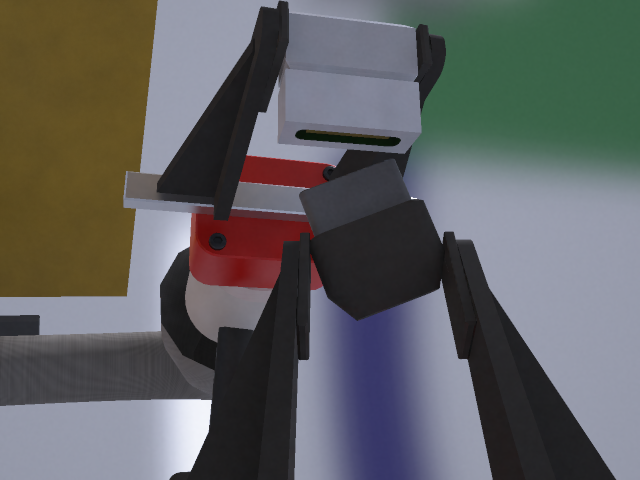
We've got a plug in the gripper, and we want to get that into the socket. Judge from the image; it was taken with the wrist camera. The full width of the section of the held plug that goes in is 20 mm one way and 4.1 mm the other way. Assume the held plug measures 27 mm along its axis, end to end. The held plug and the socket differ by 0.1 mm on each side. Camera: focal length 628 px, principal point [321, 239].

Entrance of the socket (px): [348, 138]
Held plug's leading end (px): [346, 177]
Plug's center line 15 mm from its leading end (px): [375, 247]
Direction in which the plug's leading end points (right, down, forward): [-0.36, -0.92, 0.18]
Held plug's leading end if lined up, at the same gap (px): [349, 165]
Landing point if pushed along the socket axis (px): [345, 151]

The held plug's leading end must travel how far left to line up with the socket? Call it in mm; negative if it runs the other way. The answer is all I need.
-1

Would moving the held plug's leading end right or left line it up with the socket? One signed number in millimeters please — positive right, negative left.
1

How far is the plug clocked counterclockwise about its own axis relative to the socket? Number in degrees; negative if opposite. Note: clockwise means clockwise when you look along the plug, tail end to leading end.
13

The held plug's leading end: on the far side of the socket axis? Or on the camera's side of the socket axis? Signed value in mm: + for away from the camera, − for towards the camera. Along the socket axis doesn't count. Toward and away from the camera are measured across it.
6

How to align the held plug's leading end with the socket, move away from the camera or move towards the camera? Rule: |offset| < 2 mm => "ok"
Towards

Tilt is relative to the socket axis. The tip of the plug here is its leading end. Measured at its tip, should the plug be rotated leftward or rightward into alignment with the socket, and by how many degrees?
Rightward, 20°

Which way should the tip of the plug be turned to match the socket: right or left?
Right

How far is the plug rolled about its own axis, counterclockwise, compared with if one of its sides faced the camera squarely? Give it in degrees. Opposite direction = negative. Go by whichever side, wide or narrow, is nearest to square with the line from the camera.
-8

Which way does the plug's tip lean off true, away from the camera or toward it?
Toward

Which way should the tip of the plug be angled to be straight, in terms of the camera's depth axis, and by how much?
Away from the camera, 6°
